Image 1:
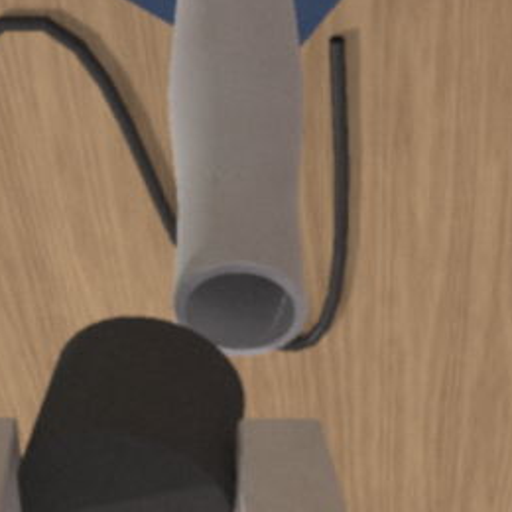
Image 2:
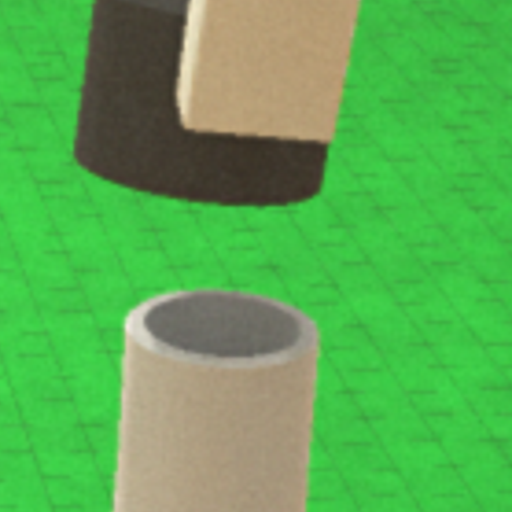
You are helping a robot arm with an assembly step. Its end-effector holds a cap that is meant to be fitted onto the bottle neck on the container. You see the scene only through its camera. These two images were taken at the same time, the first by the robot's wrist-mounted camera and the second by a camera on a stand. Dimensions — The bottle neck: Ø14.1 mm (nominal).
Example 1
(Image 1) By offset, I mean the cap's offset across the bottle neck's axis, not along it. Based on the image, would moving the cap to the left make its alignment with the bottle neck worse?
Yes

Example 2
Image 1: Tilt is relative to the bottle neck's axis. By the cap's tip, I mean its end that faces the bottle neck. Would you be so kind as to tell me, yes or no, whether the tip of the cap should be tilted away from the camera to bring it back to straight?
No

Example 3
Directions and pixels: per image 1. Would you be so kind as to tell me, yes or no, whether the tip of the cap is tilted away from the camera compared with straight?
Yes

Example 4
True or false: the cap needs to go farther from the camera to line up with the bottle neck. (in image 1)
False

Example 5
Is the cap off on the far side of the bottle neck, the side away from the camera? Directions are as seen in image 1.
Yes

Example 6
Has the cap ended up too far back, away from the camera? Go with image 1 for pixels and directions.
Yes

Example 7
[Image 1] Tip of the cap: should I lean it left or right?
Left.

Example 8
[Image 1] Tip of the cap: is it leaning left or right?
Right.
